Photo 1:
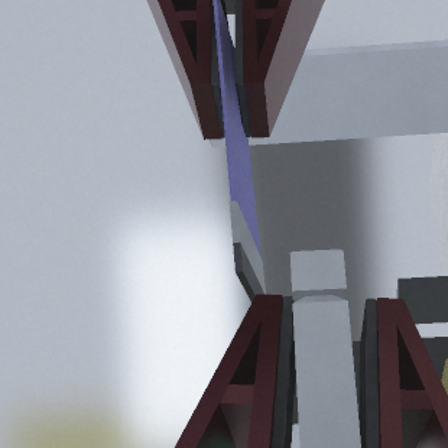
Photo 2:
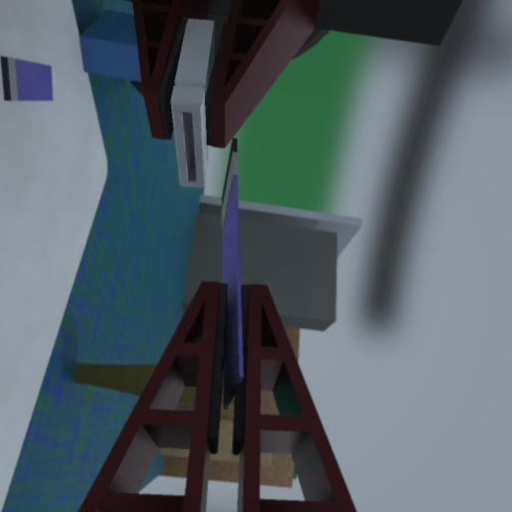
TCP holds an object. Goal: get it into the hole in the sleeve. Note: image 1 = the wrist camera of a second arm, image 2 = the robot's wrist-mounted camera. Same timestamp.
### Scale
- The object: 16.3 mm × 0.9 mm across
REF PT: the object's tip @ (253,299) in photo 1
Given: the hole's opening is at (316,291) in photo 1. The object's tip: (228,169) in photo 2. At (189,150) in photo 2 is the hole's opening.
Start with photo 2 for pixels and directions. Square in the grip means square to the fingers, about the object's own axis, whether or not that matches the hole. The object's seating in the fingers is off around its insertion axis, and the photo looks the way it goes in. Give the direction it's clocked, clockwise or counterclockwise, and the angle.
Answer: clockwise, 7°
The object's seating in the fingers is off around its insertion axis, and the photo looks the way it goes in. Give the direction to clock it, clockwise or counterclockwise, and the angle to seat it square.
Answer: counterclockwise, 7°
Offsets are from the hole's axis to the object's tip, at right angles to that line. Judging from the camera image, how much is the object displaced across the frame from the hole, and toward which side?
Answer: 8.4 mm toward the right
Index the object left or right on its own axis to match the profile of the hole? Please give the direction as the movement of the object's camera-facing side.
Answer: Left
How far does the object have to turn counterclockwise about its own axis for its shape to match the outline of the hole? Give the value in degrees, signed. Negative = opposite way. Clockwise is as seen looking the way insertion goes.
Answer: 7
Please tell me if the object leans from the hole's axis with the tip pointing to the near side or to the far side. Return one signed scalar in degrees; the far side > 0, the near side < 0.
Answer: 1
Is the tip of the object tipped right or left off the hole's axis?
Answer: Left
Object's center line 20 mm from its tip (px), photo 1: (241,174)
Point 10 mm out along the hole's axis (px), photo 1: (311,223)
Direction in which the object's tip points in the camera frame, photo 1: [0.14, 0.91, -0.39]
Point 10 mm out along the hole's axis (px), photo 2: (184,186)
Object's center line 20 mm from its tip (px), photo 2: (230,245)
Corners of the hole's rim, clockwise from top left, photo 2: (182,113), (191,113), (196,181), (188,181)
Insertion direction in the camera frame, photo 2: [0.03, -0.86, 0.51]
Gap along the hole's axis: 1.0 mm
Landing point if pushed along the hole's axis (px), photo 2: (229,166)
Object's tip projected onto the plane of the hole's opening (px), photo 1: (253,306)
